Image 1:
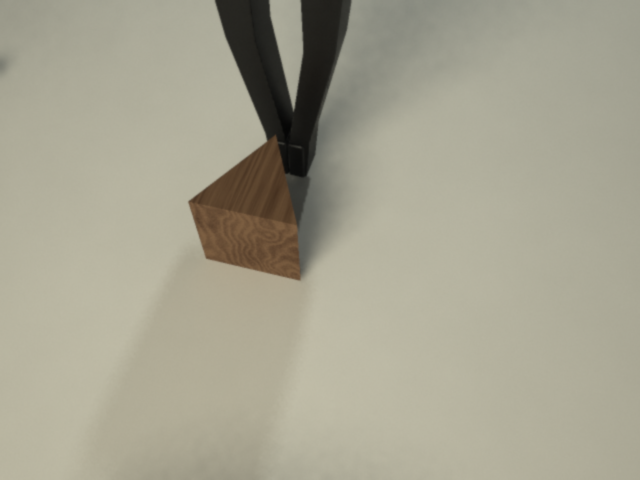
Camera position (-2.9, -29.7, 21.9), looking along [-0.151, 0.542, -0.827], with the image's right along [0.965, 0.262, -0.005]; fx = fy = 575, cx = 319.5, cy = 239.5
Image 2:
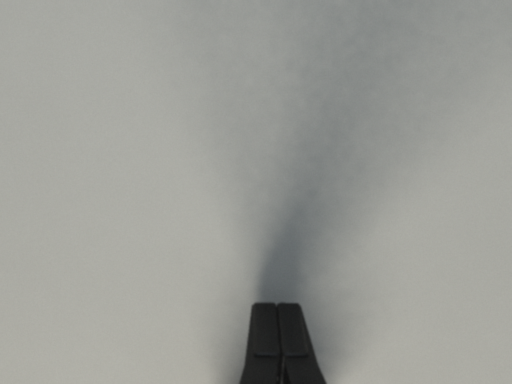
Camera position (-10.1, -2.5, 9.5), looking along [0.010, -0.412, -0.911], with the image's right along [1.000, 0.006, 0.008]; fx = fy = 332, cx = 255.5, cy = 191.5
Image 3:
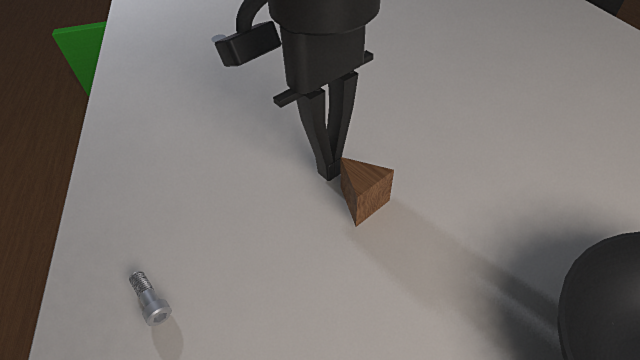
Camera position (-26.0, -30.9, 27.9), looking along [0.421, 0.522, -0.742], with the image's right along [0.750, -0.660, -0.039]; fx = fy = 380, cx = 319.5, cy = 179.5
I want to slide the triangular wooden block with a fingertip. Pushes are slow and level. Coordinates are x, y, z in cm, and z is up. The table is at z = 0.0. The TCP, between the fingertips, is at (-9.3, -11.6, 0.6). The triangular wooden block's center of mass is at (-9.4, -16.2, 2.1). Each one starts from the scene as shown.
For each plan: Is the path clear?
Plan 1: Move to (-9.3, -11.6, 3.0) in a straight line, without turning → Yes
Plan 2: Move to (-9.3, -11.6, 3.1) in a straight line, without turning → Yes
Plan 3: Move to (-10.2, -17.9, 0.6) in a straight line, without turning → No
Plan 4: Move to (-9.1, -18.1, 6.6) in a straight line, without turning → No
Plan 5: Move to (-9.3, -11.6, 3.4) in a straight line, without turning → Yes
